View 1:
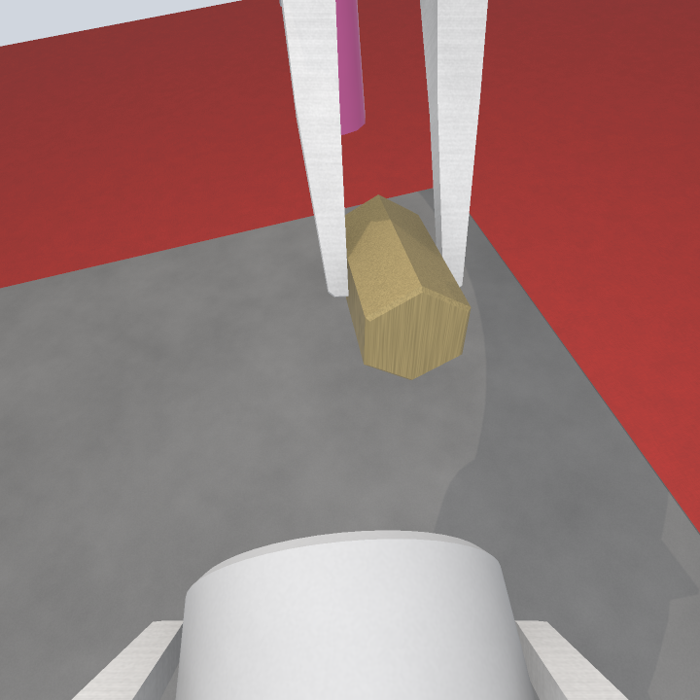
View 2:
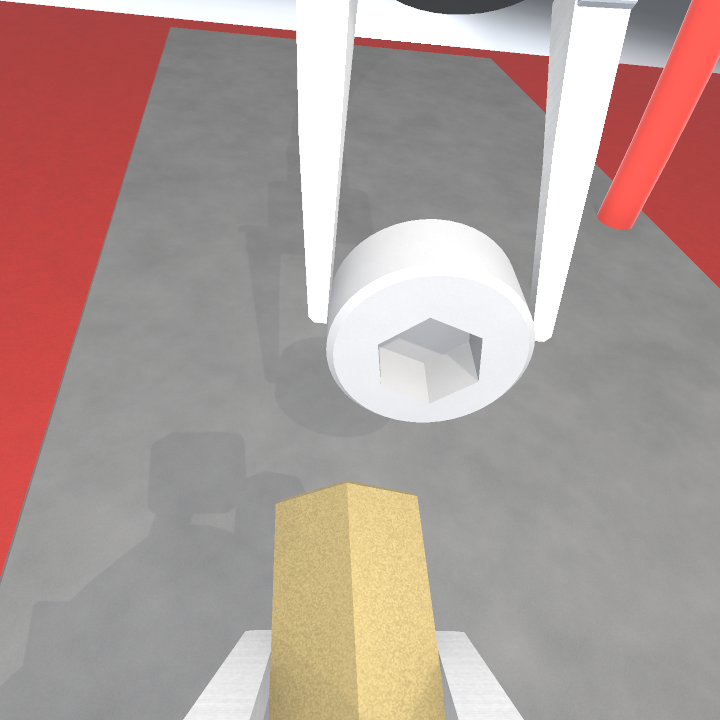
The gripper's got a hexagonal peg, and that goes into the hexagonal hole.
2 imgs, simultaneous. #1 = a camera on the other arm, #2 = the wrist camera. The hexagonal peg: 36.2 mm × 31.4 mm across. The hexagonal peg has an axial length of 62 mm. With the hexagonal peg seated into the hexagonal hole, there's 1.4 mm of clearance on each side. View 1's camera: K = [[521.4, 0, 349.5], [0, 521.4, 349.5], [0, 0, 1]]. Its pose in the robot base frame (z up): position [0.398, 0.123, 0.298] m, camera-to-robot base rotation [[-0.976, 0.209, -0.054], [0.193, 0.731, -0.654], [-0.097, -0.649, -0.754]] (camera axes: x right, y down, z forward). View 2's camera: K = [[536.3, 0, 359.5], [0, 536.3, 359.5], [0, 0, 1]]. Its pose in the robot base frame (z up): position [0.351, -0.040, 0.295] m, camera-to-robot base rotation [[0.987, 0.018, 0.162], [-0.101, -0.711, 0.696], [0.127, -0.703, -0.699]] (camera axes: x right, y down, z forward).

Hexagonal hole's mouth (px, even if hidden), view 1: x=344, y=584
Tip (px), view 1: x=417, y=339
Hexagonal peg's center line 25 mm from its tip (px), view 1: x=397, y=292
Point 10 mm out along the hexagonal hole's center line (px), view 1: x=341, y=541
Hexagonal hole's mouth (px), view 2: x=429, y=363
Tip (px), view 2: x=346, y=510
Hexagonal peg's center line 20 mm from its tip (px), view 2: x=351, y=600
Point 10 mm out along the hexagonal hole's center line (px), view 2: x=432, y=384
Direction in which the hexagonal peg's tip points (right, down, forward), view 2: [-0.06, -0.80, 0.60]
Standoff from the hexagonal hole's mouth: 6.37 cm
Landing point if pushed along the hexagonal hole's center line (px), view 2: x=350, y=337
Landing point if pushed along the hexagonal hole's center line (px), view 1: x=465, y=560
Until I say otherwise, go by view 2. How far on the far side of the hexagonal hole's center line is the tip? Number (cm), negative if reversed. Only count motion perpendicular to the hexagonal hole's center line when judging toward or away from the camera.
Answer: -1.36
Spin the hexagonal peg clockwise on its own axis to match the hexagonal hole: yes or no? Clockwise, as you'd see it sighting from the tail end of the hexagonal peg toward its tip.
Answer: No
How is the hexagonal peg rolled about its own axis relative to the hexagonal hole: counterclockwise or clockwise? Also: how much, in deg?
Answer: 5° clockwise
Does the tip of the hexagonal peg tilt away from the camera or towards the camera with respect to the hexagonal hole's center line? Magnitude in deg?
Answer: 11° towards
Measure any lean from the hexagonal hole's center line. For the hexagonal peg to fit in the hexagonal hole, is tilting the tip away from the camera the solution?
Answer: Yes
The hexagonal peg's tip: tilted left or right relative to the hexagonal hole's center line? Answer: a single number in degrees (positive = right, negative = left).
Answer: -3
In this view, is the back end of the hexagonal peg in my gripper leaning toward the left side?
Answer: No
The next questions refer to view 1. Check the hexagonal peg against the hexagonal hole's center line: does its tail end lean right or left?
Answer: Left
